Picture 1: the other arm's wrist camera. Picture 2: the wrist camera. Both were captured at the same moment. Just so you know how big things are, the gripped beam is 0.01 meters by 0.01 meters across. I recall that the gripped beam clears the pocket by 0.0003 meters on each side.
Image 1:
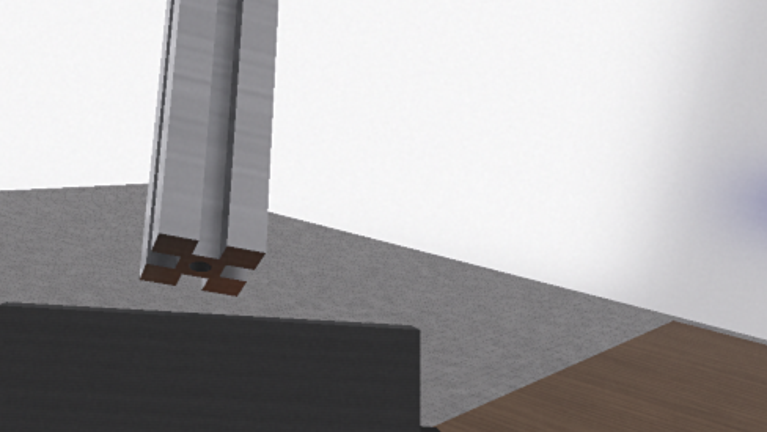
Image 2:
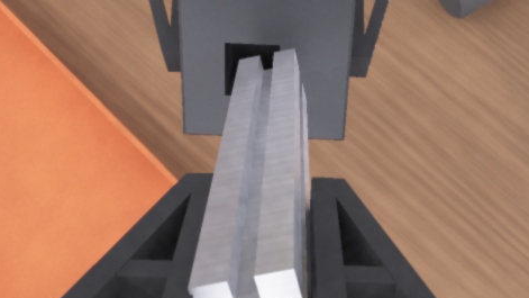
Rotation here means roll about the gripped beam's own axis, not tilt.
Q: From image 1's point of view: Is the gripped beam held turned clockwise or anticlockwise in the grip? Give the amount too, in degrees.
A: 15° clockwise
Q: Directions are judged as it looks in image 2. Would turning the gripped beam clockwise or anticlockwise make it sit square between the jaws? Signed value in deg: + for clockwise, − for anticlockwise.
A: 15
